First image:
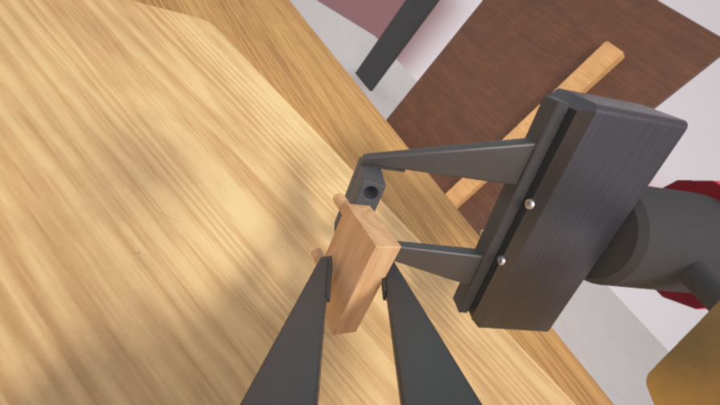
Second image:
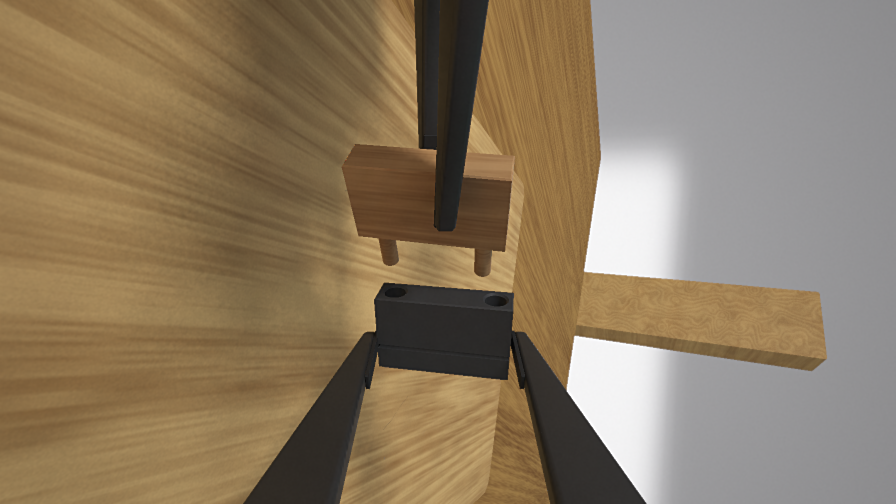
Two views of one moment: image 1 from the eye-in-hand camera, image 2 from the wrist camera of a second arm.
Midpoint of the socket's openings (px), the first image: (359, 221)
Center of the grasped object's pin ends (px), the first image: (326, 225)
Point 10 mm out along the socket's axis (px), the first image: (360, 234)
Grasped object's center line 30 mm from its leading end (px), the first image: (354, 274)
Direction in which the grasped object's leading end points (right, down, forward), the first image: [-0.41, -0.55, 0.73]
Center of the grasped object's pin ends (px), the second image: (436, 266)
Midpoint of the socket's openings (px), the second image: (444, 295)
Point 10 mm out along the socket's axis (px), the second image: (444, 264)
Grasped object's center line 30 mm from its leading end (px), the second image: (430, 190)
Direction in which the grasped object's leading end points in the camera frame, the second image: [0.03, 0.69, 0.72]
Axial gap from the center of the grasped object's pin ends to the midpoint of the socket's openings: 2 mm
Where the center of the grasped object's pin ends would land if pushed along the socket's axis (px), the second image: (436, 272)
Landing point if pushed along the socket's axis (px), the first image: (326, 222)

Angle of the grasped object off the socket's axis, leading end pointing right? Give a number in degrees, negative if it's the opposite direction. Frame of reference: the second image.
+2.3

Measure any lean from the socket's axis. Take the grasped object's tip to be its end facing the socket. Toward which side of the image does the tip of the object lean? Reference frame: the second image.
Right

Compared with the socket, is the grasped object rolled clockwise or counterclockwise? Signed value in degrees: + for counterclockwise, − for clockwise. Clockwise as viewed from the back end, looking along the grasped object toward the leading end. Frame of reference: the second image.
-1.9

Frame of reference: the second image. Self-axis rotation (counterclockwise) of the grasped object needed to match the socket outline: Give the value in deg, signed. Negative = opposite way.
+1.9

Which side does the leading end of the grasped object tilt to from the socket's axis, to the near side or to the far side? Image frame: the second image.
Far side

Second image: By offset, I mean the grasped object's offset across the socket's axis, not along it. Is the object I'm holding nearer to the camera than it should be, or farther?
It's farther than it should be.

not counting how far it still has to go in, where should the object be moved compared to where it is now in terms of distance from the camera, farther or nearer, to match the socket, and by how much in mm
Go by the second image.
nearer, 14 mm

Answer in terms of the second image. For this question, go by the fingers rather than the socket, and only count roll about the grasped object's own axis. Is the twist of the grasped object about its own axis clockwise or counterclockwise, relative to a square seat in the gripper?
Clockwise

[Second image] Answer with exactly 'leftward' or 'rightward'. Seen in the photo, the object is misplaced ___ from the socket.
leftward

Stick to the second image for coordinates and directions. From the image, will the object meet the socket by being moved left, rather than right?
No

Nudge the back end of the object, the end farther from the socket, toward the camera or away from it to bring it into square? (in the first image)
Toward the camera

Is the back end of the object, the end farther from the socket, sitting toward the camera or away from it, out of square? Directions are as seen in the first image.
Away from it
